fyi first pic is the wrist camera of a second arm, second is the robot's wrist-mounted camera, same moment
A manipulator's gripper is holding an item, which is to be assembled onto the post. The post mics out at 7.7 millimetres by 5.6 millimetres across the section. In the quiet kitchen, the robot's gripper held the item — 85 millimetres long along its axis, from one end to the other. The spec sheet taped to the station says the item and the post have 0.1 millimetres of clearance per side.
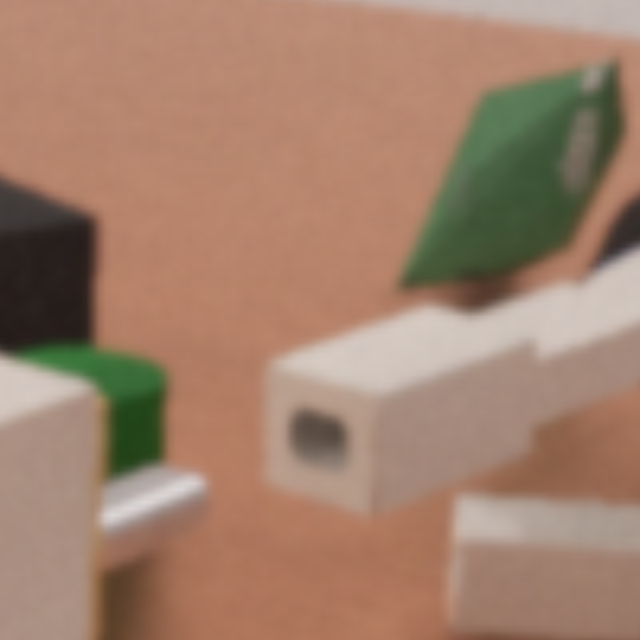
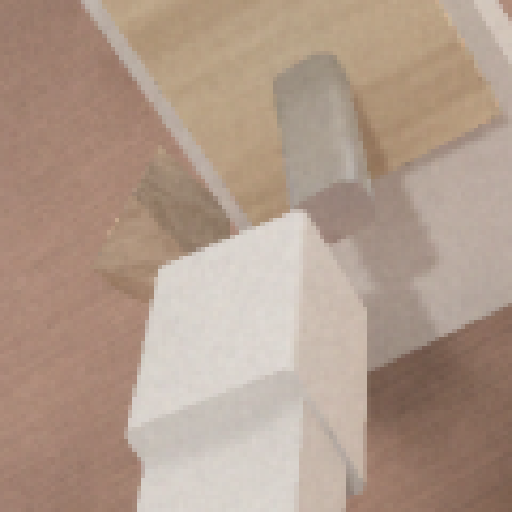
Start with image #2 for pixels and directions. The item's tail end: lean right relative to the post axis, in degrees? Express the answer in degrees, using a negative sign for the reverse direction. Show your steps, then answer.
Leading end at (262, 292)
20 mm back along its center line: (247, 432)
If it were straight, that would be at (276, 429)
The difference has a component of 28.9 px left
At about 12.75 px/mm, that's 28.9 / 12.75 = 2.3 mm
Its tail end leans asin(2.3 / 20) = 7° that way, so its leading end points right
Final answer: -7
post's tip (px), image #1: (176, 498)
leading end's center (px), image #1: (318, 440)
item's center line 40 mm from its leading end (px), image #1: (577, 342)
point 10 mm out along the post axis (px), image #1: (240, 472)
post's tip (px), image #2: (333, 214)
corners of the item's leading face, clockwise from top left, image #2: (154, 267), (303, 205), (371, 317), (223, 375)
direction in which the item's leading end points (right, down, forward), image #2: [0.16, -0.47, 0.87]
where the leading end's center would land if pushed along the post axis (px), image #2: (254, 214)
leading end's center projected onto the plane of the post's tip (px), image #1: (230, 476)
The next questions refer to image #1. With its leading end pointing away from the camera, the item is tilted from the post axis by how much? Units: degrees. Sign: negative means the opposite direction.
6
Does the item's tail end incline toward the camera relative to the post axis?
yes
